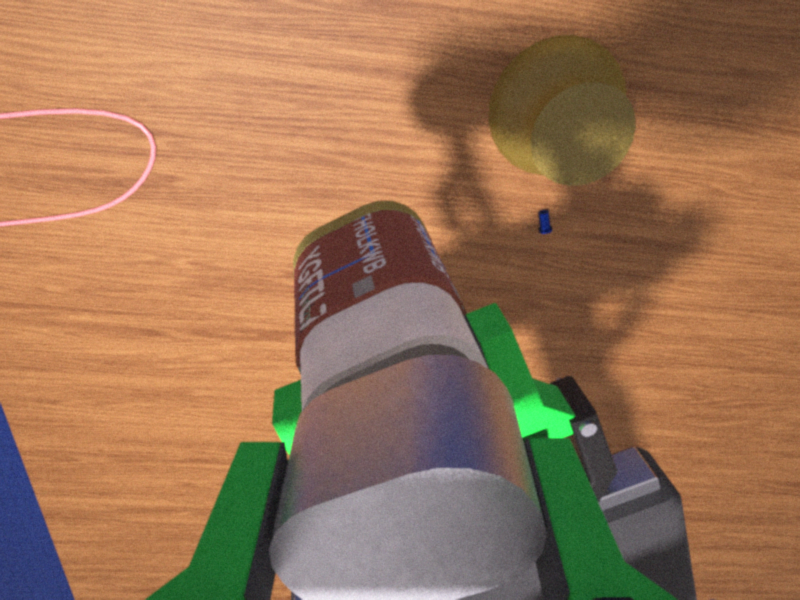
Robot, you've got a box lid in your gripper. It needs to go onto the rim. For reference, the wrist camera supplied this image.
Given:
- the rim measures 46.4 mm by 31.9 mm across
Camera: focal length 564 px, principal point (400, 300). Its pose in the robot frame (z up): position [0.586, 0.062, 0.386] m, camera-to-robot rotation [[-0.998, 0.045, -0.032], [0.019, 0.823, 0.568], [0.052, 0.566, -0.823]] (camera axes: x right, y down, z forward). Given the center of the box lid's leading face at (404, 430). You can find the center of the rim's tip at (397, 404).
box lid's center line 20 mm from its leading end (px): (405, 502)
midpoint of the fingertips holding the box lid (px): (404, 463)
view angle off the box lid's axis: 45°
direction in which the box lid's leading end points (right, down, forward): [0.00, -0.52, 0.85]
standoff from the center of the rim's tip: 8.1 mm
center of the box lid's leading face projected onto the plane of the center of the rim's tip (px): (398, 406)
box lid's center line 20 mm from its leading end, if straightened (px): (421, 501)
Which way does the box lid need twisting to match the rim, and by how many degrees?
Clockwise, 2°
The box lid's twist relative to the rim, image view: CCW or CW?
CCW
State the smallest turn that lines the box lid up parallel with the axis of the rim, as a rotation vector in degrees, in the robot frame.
[0, -9, 0]
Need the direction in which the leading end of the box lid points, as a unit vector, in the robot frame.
[-0.05, 0.05, -1.00]
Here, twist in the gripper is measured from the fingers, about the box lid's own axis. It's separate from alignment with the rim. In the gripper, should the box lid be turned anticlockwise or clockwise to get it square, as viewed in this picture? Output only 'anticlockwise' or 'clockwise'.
clockwise
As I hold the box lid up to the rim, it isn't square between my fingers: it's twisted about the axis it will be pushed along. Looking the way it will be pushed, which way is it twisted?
Counterclockwise
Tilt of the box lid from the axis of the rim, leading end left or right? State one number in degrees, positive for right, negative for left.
+9
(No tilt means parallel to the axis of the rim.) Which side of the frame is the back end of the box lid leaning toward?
Left
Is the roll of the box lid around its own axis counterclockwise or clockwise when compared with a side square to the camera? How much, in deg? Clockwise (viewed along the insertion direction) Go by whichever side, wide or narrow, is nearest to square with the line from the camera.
25° counterclockwise
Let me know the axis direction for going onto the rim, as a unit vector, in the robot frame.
[0.11, 0.05, -0.99]
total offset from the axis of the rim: 0.7 mm
